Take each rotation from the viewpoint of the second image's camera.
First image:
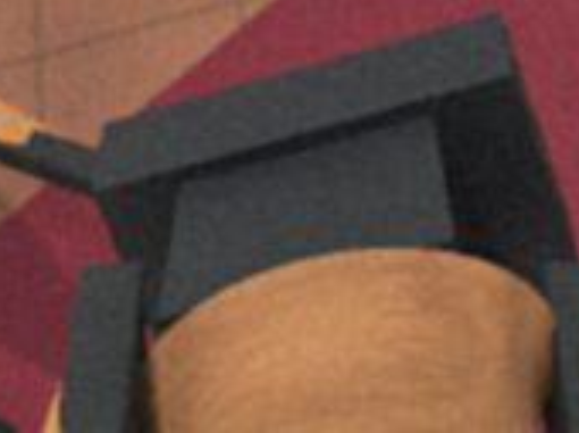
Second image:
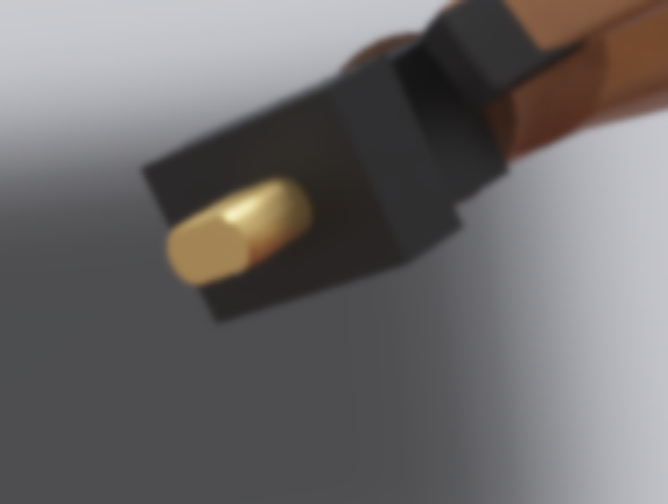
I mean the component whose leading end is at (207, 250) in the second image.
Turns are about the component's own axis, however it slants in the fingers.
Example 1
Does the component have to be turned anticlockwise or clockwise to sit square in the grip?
anticlockwise

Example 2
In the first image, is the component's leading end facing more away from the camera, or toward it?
away

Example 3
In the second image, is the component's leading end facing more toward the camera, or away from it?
toward
